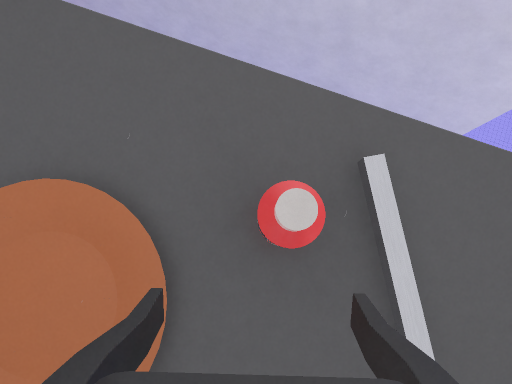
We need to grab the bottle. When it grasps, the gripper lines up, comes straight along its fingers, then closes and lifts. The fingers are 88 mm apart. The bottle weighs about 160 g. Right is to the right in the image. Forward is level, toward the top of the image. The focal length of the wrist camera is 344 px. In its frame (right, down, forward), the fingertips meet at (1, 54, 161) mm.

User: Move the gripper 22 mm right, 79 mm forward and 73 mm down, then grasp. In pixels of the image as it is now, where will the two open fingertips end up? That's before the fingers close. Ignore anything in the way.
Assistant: (227, 170) and (351, 173)

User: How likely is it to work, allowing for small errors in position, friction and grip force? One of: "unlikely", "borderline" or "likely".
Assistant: unlikely

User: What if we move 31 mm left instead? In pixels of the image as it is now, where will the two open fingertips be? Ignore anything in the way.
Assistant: (97, 304) and (285, 309)

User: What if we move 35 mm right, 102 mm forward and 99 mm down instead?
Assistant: (245, 149) and (356, 152)

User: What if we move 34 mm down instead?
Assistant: (179, 293) and (335, 298)

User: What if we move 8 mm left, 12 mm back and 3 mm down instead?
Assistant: (147, 329) and (333, 334)

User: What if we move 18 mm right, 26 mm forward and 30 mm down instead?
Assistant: (211, 247) and (367, 251)

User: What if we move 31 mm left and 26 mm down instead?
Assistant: (120, 295) and (281, 300)

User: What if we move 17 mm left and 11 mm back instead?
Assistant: (126, 329) and (316, 335)

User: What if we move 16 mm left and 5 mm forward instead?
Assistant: (131, 293) and (317, 298)
